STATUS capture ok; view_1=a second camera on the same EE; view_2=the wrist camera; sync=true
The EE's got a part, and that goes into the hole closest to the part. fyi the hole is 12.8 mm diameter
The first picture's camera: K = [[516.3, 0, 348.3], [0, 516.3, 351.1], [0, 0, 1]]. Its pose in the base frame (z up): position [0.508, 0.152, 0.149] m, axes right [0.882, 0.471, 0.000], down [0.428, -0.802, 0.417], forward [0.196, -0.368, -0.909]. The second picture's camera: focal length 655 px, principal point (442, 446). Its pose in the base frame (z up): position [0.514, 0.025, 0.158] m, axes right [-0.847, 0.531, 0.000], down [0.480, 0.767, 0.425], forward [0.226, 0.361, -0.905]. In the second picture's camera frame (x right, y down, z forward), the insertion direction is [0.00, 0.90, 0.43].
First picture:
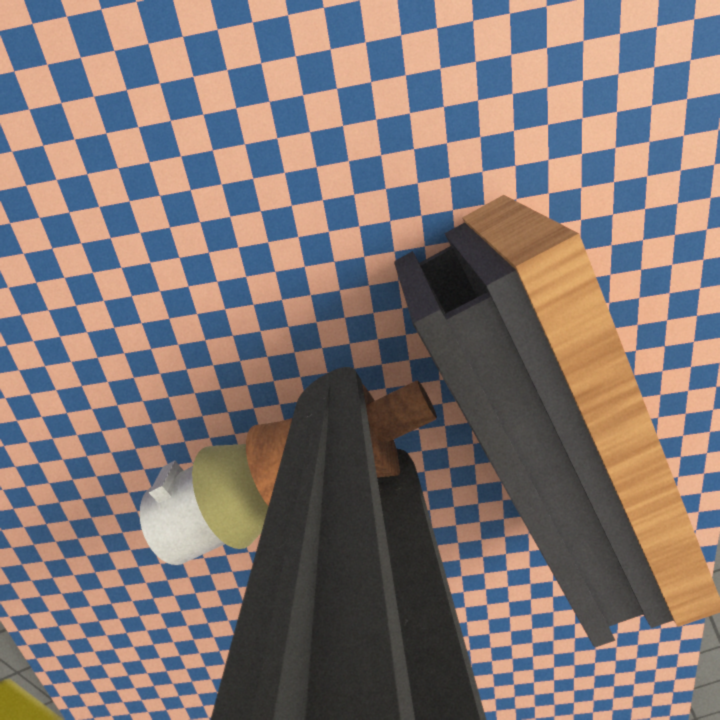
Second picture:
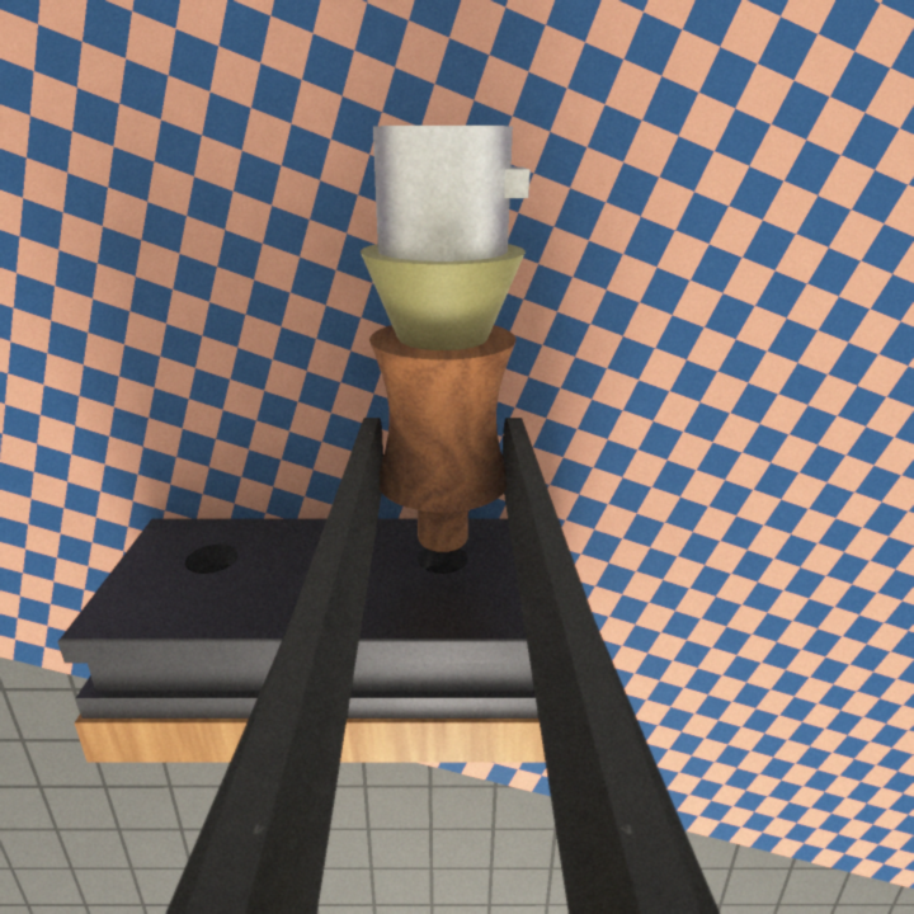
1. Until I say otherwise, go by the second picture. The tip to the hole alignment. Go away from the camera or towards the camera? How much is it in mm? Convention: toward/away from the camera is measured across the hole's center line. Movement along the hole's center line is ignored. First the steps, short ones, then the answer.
The second picture: tip at (442, 538), hole at (442, 558)
The first picture: tip at (427, 399), hole at (453, 378)
Let g be the gap along the axis, d the offset away from the second picture's camera, and s the offset to the right in the second picture
s ≈ 0.0 mm
In the second picture it looks 4.8 mm out along the axis: 0.82 g + 0.57 d = 4.8
In the first picture it looks 8.8 mm out along the axis: 1.0 g - 0.05 d + 0.03 s = 8.8
Solving: g = 8.6 mm, d = -4.0 mm
Final answer: Away, 4.0 mm

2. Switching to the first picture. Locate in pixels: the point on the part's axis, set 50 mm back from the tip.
(275, 472)

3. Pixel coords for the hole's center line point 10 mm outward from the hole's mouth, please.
(421, 394)

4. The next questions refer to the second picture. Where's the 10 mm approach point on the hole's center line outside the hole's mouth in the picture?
(442, 524)

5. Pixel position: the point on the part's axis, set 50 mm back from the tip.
(442, 335)

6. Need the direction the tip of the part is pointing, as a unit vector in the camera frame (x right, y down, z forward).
[0.00, 0.90, 0.43]

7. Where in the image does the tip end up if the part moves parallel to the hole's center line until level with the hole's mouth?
(442, 567)

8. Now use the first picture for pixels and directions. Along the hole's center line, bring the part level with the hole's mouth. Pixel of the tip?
(455, 385)

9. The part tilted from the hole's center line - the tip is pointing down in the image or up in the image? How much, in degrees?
0°

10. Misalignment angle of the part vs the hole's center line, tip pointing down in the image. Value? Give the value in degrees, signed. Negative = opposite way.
0

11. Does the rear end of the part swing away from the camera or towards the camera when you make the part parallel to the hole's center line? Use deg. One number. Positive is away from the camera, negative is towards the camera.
0
